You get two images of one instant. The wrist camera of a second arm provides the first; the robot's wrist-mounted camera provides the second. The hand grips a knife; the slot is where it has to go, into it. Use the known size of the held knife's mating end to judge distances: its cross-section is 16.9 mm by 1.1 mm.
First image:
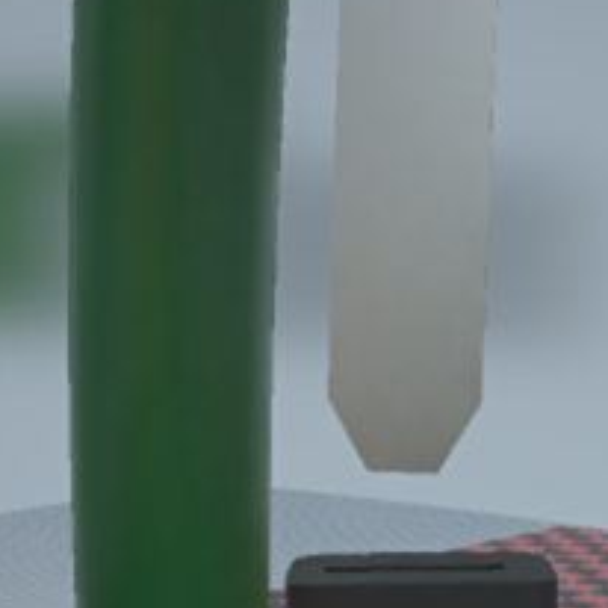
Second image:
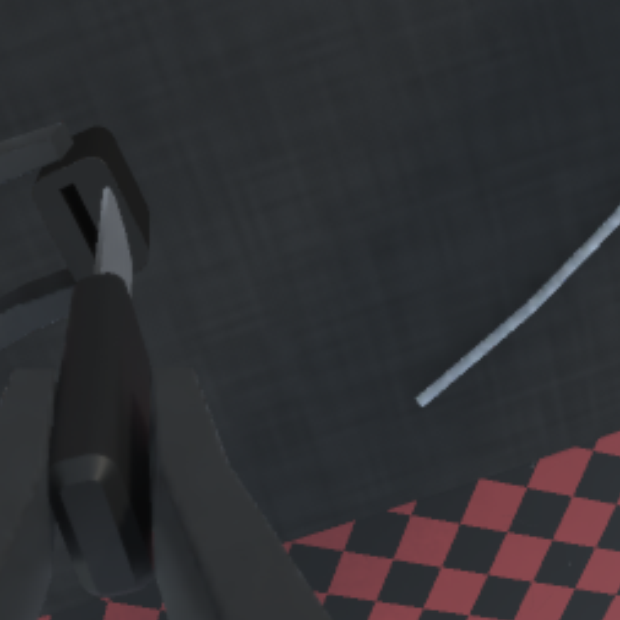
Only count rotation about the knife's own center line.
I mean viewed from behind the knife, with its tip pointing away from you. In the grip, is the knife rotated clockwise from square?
No
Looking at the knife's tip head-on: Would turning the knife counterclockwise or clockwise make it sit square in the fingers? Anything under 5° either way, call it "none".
Counterclockwise
